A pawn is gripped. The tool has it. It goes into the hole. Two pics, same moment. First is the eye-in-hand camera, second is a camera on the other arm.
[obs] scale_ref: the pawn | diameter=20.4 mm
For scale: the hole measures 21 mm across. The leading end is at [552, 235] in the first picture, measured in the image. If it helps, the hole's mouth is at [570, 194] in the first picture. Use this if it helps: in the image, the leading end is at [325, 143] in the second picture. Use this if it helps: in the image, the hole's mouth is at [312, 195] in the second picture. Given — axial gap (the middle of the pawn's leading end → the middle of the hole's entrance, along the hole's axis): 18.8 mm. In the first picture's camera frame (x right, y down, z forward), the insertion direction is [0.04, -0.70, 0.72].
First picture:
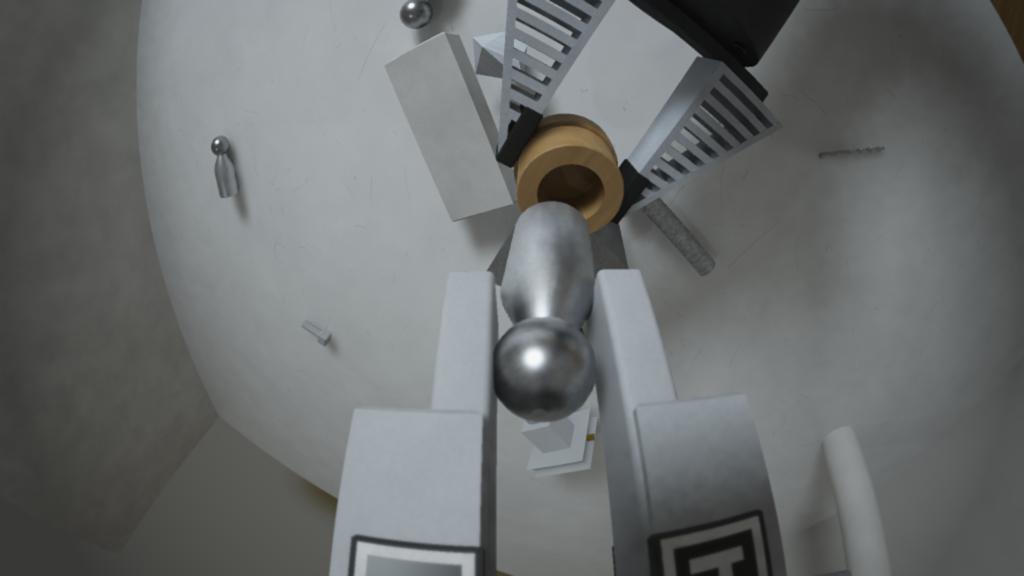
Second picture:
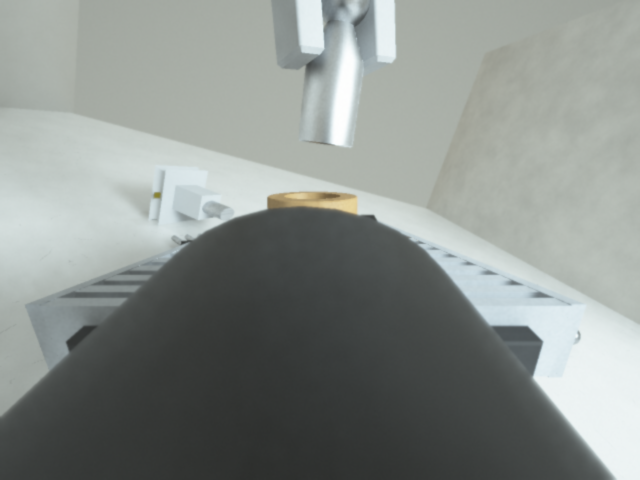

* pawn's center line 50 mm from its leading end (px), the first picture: [542, 384]
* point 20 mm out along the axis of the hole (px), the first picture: [577, 232]
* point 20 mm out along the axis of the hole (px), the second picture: [312, 139]
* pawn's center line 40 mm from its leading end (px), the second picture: [340, 20]
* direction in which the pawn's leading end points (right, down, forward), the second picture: [-0.12, 0.95, 0.30]
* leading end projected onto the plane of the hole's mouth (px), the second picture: [325, 194]
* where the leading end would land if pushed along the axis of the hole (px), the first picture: [549, 199]
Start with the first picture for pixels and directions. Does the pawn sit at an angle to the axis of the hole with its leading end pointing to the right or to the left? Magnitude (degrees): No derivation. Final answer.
right, 3°
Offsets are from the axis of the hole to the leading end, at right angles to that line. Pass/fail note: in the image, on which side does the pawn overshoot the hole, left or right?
Left
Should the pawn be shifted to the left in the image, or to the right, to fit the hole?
It should be shifted to the right.
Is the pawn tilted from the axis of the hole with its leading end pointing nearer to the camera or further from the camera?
further
